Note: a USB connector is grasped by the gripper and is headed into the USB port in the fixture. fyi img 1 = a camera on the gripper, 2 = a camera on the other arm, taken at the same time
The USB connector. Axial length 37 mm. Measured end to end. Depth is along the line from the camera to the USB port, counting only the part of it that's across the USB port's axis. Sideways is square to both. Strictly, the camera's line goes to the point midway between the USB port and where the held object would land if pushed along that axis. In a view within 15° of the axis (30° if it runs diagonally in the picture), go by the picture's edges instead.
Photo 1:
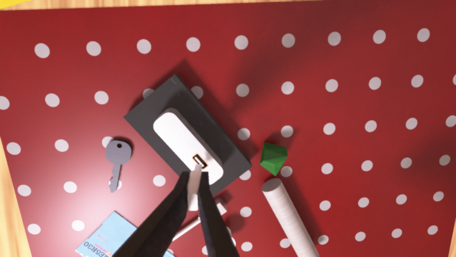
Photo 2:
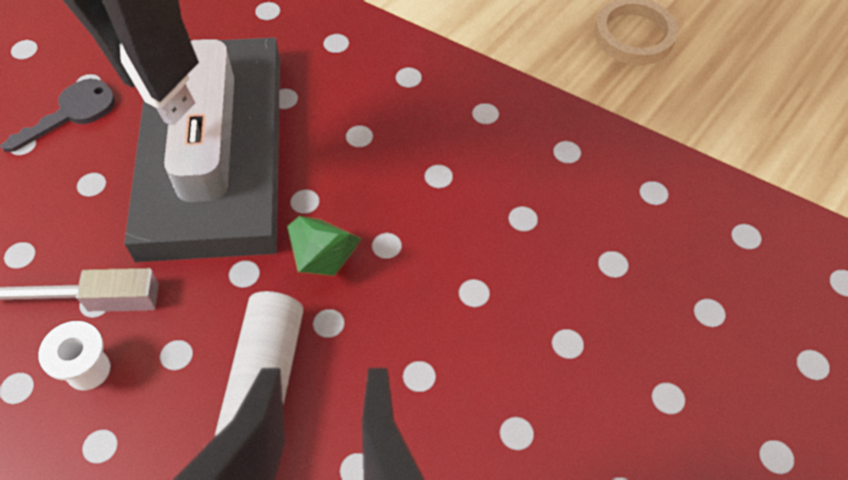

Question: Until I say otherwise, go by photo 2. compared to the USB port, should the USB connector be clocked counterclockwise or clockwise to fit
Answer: counterclockwise
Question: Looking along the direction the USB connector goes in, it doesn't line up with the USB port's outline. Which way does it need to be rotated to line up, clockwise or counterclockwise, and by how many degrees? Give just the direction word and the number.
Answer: counterclockwise 38
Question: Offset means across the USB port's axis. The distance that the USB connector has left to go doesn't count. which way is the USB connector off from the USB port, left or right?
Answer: left
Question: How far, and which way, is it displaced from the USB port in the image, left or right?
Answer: 2.9 mm left
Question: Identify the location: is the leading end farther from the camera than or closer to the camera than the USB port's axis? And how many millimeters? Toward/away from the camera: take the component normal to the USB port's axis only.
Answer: 0.9 mm closer
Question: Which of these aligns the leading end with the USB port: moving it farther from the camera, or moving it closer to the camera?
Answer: Farther
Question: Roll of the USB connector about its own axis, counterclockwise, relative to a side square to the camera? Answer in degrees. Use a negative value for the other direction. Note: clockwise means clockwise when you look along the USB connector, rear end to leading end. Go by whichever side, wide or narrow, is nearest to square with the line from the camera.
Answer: 26
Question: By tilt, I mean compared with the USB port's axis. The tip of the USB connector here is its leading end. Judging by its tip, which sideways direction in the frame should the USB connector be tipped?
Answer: Left
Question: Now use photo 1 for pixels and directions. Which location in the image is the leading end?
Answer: (198,171)
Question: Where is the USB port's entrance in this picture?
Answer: (200,161)
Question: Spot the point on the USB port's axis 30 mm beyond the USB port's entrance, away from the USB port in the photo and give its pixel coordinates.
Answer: (199,179)
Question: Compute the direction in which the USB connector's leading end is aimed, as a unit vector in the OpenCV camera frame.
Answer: [0.00, -0.33, 0.94]
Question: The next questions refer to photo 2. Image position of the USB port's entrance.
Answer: (195,129)
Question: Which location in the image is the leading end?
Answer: (180,112)
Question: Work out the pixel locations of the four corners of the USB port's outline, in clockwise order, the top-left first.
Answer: (189,116), (203,115), (201,142), (186,143)
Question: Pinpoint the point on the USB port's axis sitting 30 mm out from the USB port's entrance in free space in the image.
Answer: (174,71)
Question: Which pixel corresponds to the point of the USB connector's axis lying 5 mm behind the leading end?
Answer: (175,103)
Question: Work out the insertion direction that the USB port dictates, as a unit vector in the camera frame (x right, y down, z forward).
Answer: [-0.01, 0.53, 0.85]
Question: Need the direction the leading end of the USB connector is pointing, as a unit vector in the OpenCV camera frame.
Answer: [0.10, 0.51, 0.85]
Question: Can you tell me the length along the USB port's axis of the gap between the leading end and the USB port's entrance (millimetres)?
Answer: 11.5
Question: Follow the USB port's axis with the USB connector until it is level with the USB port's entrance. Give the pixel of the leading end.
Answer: (188,133)
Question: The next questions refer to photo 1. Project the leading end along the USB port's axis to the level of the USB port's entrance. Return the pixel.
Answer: (199,165)
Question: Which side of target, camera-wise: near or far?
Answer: Far.
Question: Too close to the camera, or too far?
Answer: Too far.
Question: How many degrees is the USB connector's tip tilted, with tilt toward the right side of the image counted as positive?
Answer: 4°
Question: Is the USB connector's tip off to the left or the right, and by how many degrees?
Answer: The right, 4°
